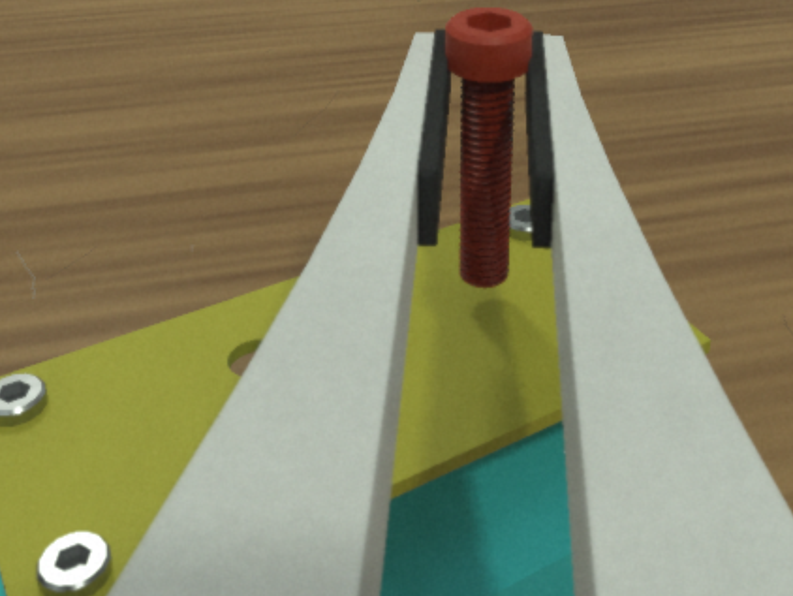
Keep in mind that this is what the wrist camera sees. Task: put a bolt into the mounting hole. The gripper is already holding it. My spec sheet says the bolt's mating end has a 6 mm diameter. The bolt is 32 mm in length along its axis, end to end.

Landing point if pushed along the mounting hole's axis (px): [483, 299]
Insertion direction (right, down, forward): [-0.02, 0.92, 0.40]
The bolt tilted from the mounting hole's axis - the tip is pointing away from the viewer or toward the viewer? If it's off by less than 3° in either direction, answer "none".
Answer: none
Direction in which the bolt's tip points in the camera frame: [-0.02, 0.92, 0.40]
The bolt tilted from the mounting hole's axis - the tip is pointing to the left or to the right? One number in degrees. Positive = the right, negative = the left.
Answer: 0.0
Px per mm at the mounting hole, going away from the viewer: 6.1
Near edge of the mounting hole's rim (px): [254, 377]
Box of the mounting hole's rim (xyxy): [227, 339, 286, 377]
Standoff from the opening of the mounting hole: 3.7 mm
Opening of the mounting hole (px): [256, 358]
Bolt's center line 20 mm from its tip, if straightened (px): [487, 124]
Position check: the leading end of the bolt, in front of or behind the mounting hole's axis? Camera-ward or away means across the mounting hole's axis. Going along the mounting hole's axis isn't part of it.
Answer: Behind
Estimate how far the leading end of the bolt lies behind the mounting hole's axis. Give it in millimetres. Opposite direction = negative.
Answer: 8.2
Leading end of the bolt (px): [483, 274]
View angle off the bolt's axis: 54.0°
